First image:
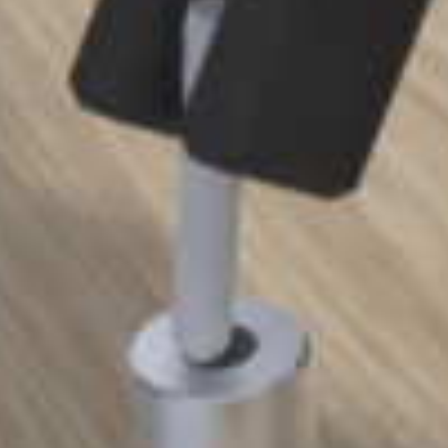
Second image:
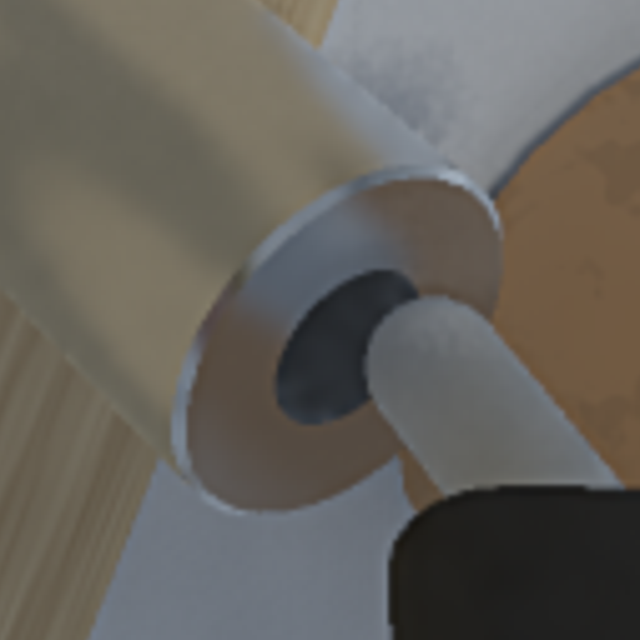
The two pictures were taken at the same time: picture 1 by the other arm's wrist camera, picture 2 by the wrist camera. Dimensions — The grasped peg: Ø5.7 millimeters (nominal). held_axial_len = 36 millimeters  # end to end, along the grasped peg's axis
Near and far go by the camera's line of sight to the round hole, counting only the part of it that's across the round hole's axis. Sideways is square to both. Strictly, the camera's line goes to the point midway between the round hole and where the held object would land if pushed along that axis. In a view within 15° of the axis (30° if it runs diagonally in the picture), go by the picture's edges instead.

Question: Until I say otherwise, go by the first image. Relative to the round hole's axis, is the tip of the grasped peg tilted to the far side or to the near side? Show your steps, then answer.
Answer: If it were straight, the grasped peg would be seen about 55° from end-on
It's seen about 61° from end-on
Its tail end leans 61 - 55 = 6° to the far side, so its tip points to the near side
Answer: Near side
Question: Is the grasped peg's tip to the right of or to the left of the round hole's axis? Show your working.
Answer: Tip at [199, 356], round hole at [219, 346]
Gap along the axis ≈ 0.2 mm
Pushed straight in, it lands at [199, 358]
Its miss has a component of 20.5 px left
Scale that way ≈ 10.55 px/mm
Offset = 20.5 / 10.55 = 1.9 mm
Answer: Left
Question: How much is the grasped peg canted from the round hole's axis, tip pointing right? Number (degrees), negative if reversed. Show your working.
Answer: Tip at [199, 356]
30 mm back along its center line: [216, 66]
If it were straight, that would be at [170, 81]
The difference has a component of 47.5 px right
At about 11.25 px/mm, that's 47.5 / 11.25 = 4.2 mm
Its tail end leans asin(4.2 / 30) = 8° that way, so its tip points left
Answer: -8
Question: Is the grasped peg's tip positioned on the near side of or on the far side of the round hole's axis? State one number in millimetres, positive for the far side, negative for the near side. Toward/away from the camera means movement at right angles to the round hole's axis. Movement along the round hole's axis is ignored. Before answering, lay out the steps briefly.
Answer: The first image: tip at [199, 356], round hole at [219, 346]
The second image: tip at [402, 326], round hole at [348, 347]
Let g be the gap along the axis, d the offset away from the first image's camera, and s the offset to the right in the first image
s ≈ -1.9 mm
In the first image it looks -0.8 mm out along the axis: 0.82 g + 0.57 d = -0.8
In the second image it looks -2.2 mm across the axis (down is positive): 0.97 d + 0.23 s = -2.2
Solving: g = 0.3 mm, d = -1.8 mm
Answer: -1.8
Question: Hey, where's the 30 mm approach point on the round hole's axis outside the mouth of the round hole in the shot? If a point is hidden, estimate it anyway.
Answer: [191, 72]
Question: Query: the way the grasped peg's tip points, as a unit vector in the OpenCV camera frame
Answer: [-0.12, 0.88, 0.46]
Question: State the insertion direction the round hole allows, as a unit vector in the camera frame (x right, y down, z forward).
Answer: [0.01, 0.83, 0.56]
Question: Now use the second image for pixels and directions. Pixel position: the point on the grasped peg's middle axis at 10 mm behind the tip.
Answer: [522, 478]
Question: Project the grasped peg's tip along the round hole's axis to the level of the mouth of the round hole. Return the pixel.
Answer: [398, 323]
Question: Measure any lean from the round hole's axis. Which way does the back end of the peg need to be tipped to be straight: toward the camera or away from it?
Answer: The back end needs to be tipped away from the camera.
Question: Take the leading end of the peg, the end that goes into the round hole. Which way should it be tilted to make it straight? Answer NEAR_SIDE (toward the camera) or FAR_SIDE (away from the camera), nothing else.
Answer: NEAR_SIDE
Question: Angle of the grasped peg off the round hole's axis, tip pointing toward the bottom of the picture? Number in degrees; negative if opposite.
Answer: -7
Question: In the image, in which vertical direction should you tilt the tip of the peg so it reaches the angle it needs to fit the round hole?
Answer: Down
